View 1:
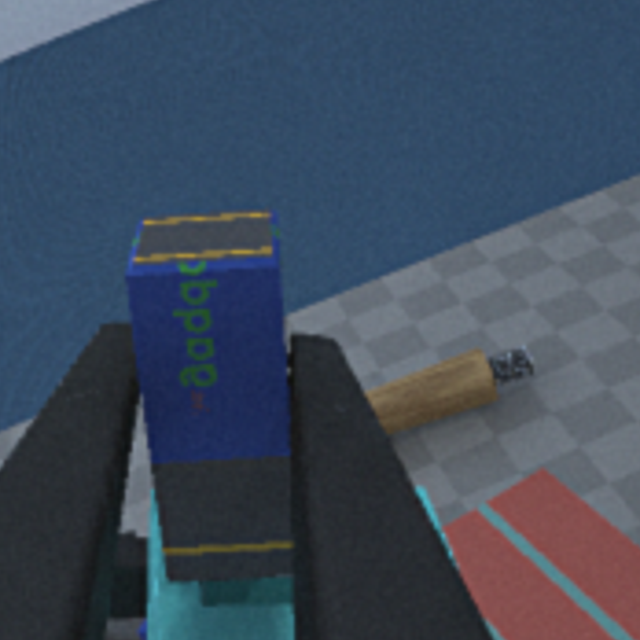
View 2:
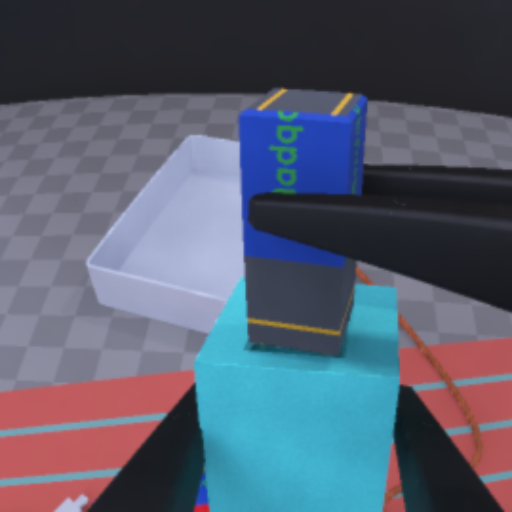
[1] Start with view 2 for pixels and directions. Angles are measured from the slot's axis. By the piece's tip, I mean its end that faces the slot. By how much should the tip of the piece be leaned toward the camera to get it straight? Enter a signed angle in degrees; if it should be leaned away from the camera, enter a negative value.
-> 8°
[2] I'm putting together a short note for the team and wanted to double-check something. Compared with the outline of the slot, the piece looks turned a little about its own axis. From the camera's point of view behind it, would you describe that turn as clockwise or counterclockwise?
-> Clockwise
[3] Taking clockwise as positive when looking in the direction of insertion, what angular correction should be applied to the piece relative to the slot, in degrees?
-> -6°
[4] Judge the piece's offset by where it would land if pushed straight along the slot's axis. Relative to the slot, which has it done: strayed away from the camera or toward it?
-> toward
